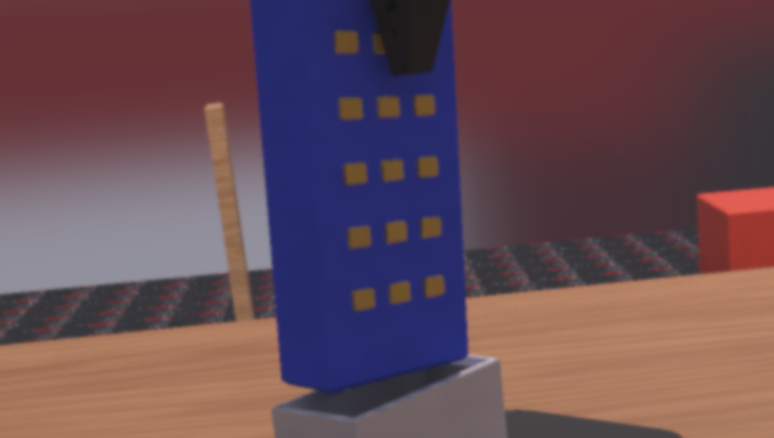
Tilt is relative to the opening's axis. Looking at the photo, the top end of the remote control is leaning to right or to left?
right
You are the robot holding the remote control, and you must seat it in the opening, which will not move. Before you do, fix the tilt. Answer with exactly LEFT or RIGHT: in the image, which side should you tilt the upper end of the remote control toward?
LEFT
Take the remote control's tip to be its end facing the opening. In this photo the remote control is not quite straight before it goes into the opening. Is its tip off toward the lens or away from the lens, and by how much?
Toward the lens, 3°
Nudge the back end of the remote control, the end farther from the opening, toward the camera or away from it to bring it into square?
Toward the camera
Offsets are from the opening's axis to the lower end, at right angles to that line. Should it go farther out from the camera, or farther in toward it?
Farther in toward the camera, 3 mm.
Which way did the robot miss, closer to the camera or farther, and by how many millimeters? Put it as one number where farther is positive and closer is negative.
+3 mm
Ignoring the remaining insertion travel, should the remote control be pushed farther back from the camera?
No.
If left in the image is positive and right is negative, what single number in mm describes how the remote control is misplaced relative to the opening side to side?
+2 mm
